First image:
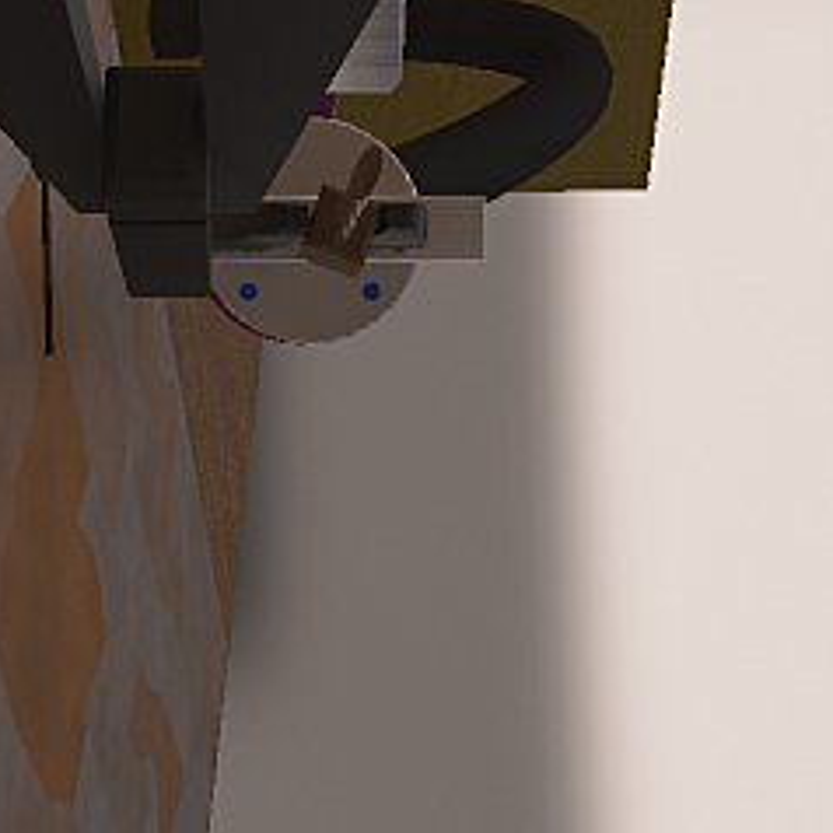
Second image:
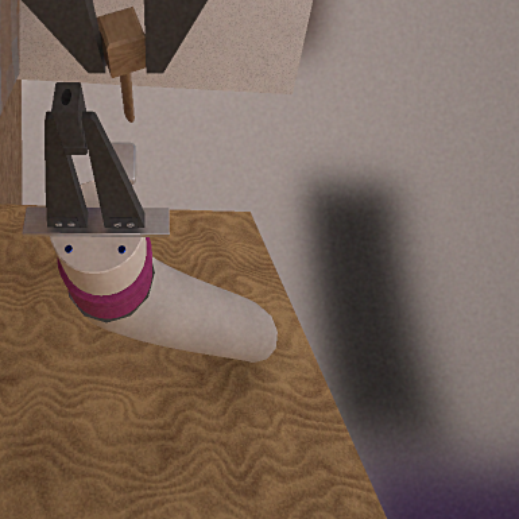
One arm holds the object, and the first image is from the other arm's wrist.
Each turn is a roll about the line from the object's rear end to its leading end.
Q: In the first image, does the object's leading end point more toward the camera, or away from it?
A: Toward

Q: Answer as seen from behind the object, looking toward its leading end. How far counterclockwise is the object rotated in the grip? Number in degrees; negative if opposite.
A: 20

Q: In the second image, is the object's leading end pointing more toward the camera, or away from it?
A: Away

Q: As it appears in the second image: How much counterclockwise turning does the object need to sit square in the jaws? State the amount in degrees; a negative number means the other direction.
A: -20
